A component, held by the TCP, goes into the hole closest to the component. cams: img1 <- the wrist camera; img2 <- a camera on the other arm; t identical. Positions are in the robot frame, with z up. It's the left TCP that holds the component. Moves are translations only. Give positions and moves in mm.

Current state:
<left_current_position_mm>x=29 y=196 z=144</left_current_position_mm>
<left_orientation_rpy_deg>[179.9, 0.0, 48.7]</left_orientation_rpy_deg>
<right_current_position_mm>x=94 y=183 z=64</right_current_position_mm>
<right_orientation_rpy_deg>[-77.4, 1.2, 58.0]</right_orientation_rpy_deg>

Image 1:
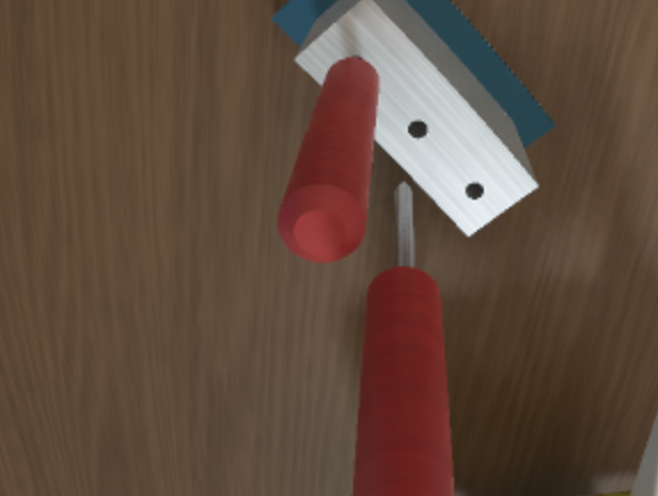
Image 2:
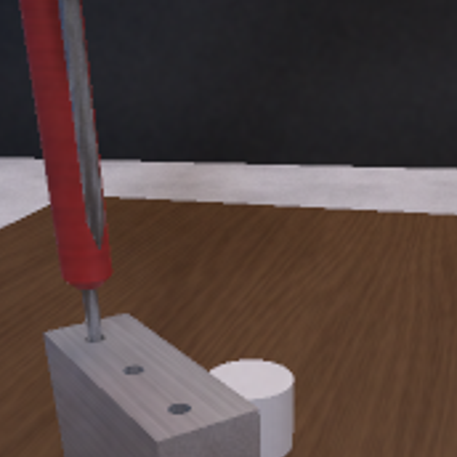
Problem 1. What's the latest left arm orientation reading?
[179.9, 0.0, 48.7]
